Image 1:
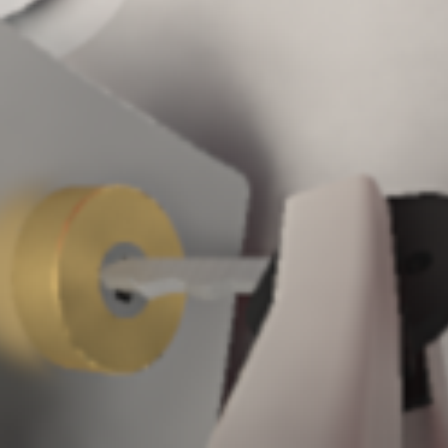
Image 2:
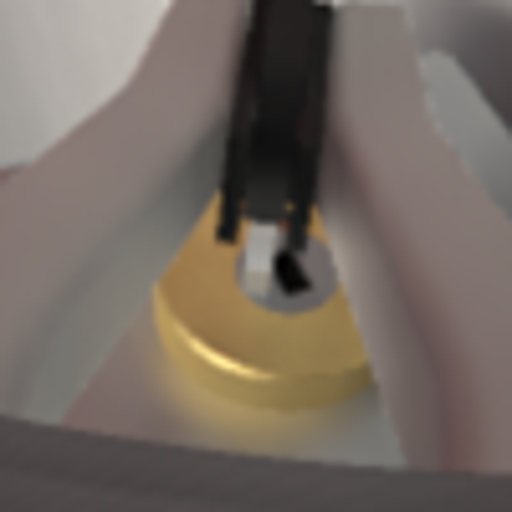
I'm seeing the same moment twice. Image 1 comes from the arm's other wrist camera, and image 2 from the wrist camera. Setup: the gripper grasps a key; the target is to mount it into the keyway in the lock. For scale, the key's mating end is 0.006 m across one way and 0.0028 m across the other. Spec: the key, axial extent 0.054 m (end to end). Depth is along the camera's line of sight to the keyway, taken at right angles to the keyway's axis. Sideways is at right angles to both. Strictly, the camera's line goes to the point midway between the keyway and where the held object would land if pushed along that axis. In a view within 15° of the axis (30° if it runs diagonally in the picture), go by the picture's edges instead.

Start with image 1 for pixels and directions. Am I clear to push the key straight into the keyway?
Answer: Not yet. Turn the key 30° counterclockwise, as seen from its back end. Move the key 5 mm to the far side. Then push it straight in.
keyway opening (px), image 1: (126, 280)
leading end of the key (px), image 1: (105, 277)
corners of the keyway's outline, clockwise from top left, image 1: (122, 255), (137, 262), (129, 304), (114, 298)
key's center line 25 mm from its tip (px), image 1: (253, 280)
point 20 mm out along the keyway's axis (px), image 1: (240, 282)
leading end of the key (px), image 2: (254, 288)
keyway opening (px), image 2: (288, 271)
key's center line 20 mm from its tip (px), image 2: (267, 194)
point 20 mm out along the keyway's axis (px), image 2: (303, 176)
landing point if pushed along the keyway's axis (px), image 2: (254, 289)
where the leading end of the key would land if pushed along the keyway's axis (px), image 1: (105, 277)
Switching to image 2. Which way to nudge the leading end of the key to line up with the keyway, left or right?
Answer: right
